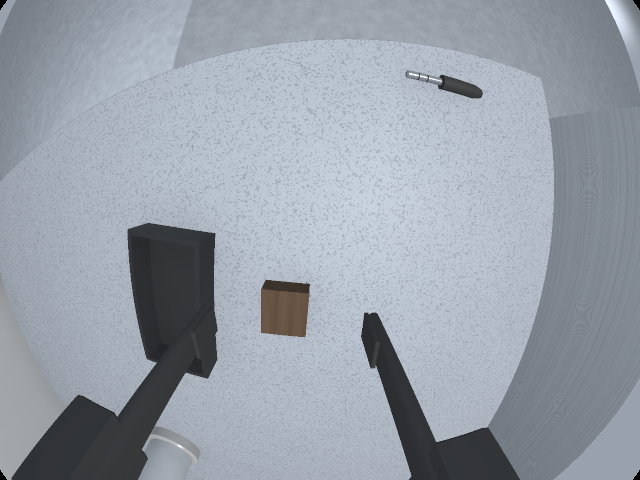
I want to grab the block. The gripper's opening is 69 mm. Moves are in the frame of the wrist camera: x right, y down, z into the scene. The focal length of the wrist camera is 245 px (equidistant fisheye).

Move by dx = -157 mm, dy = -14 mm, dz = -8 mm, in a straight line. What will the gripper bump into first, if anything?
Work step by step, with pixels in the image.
Path of the gripper's tip: (287, 323) to (64, 276)
Height above the table: 79 mm to 79 mm
Nothing is in the way.
Answer: Nothing
